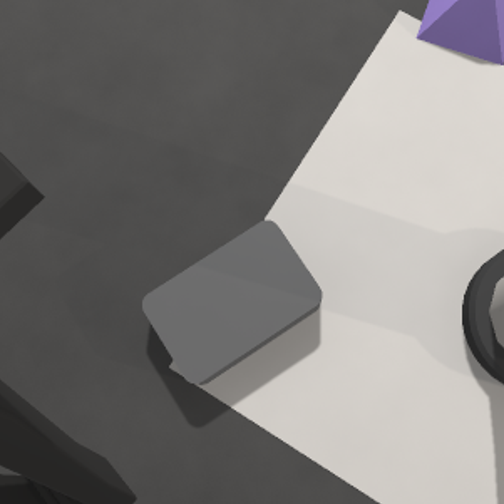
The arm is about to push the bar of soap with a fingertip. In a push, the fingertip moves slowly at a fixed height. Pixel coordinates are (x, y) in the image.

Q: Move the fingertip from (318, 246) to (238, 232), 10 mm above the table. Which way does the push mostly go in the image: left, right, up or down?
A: left

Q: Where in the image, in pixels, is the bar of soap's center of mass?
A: (234, 302)

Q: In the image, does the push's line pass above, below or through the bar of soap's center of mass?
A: Above it

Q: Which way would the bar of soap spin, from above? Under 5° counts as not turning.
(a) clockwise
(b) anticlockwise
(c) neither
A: b
